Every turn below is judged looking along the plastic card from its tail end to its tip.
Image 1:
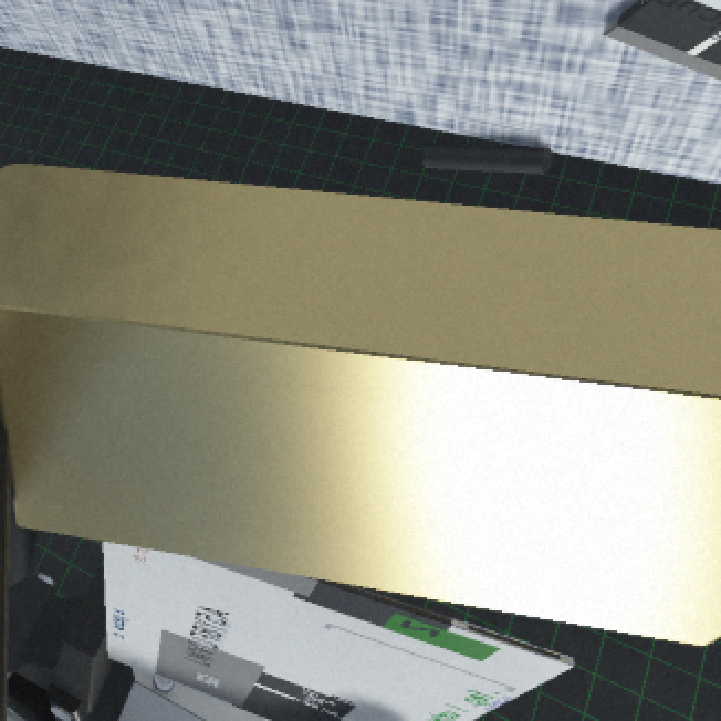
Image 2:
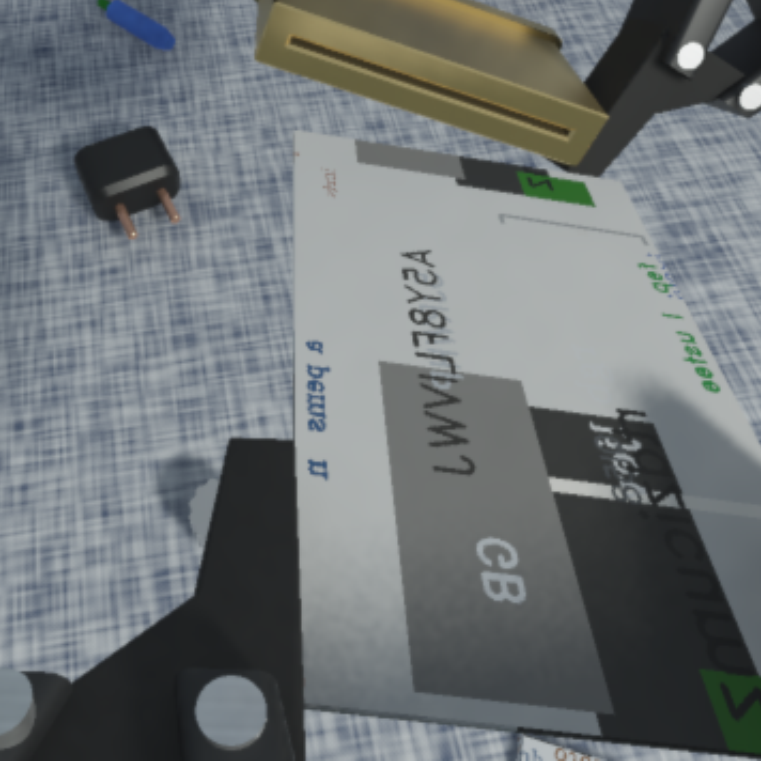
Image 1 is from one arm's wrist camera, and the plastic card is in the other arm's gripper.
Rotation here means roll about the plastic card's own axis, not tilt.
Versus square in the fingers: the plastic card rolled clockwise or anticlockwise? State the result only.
clockwise
